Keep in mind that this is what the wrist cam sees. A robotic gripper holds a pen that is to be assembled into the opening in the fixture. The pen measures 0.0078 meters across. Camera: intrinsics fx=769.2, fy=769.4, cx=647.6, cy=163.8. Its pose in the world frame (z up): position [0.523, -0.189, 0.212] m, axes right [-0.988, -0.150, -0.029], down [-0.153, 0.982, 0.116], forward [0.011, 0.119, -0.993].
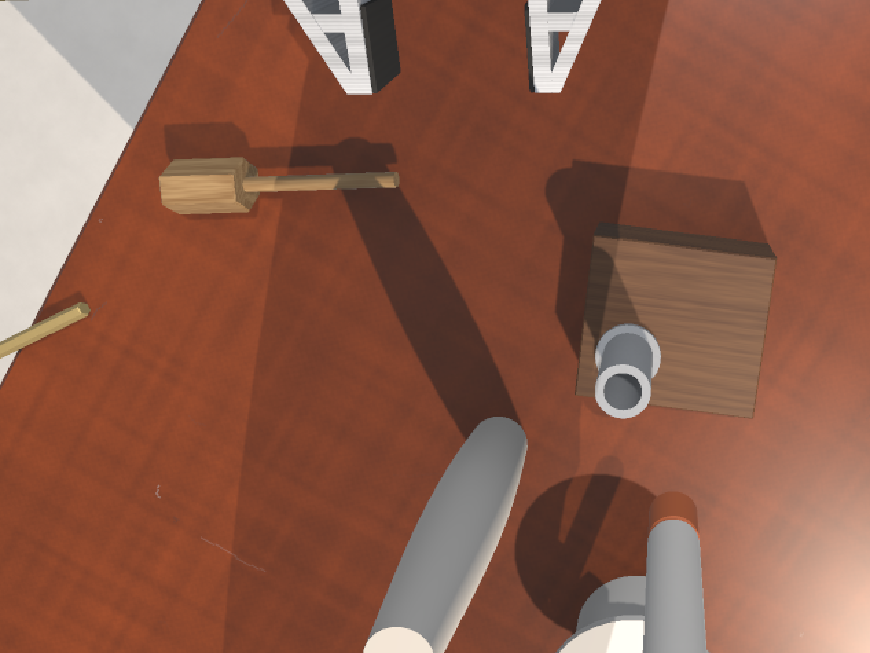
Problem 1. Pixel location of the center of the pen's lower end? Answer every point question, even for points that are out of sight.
[673, 510]
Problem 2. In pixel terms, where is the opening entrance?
[622, 391]
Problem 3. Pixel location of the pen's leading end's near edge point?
[674, 493]
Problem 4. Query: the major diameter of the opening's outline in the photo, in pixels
39 px
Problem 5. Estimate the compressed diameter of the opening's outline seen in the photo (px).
37 px
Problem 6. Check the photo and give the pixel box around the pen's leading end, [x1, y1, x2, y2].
[655, 493, 691, 527]
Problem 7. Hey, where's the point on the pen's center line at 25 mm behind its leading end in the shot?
[674, 618]
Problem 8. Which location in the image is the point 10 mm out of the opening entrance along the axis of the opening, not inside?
[620, 410]
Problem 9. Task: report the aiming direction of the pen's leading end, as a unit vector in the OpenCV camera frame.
[0.03, -0.11, 0.99]
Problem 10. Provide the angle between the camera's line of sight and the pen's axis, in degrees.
31°
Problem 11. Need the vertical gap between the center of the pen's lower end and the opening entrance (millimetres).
53.2 mm
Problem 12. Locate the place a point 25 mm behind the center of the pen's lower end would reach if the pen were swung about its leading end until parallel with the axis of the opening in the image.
[673, 619]
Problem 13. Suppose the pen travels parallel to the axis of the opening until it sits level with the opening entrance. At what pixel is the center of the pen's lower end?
[672, 380]
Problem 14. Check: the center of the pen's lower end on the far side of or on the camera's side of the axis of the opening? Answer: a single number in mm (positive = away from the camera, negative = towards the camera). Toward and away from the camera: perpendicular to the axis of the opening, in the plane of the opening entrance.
-3.5
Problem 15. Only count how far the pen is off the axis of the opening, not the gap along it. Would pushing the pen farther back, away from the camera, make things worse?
No
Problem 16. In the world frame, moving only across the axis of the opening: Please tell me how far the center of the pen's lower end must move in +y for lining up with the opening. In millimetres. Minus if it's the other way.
4.4
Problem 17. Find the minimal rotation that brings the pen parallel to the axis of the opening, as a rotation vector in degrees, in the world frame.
[0, 0, 0]
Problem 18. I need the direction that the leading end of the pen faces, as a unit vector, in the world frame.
[0.00, 0.00, -1.00]
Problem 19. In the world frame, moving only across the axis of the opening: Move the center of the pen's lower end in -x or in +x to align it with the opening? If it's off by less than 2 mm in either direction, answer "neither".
+x
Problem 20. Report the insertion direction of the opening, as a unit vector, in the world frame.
[0.00, 0.00, -1.00]
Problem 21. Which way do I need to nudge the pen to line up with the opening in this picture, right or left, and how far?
Left, 11.2 mm
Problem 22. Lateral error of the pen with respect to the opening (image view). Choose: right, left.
Right
